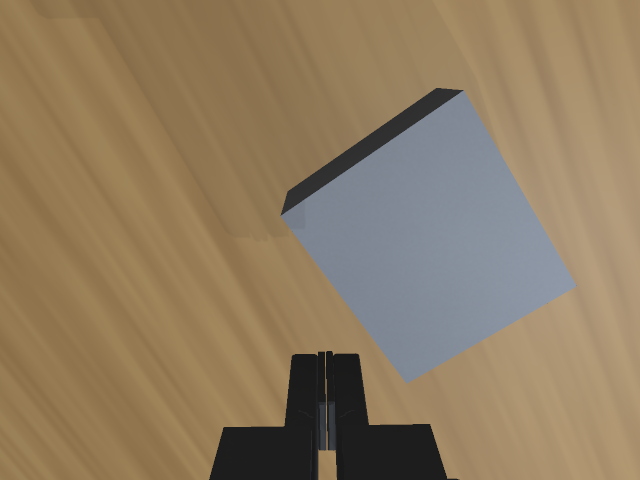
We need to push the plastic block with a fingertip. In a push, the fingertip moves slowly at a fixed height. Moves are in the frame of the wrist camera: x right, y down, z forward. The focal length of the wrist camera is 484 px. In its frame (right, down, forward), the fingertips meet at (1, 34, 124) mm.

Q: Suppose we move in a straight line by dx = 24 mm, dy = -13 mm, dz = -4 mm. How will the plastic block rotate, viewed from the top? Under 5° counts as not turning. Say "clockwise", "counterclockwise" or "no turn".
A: counterclockwise

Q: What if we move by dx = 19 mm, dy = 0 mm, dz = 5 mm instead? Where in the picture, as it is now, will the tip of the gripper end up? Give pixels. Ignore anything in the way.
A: (396, 366)

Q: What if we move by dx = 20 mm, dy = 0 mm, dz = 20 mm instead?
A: (390, 355)

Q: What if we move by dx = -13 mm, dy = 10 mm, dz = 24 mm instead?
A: (283, 384)

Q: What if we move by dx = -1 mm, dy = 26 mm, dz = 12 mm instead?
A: (321, 454)

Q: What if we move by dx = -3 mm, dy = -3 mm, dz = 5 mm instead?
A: (313, 354)

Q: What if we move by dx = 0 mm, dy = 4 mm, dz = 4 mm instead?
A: (325, 384)
